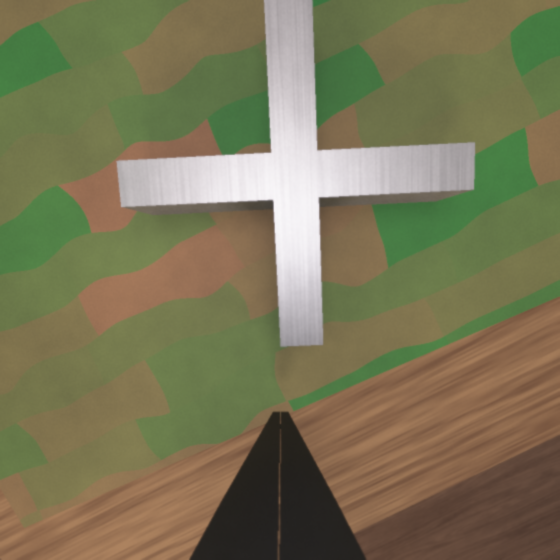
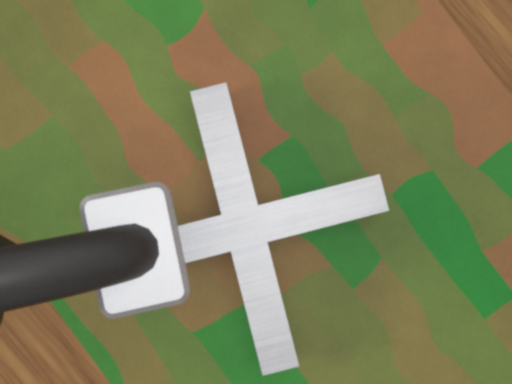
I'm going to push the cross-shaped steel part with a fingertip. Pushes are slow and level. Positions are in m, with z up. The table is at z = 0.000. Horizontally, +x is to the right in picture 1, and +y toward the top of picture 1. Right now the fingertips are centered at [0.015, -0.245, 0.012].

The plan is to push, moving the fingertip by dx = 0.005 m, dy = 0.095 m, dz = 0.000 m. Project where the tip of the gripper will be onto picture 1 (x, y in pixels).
[291, 209]

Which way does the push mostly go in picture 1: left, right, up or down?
up

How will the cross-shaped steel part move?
It slides along with almost no turn.

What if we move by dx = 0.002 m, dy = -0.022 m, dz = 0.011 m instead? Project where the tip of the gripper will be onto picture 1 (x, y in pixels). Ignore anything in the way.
[284, 483]

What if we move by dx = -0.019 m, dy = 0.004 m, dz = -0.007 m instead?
[241, 402]
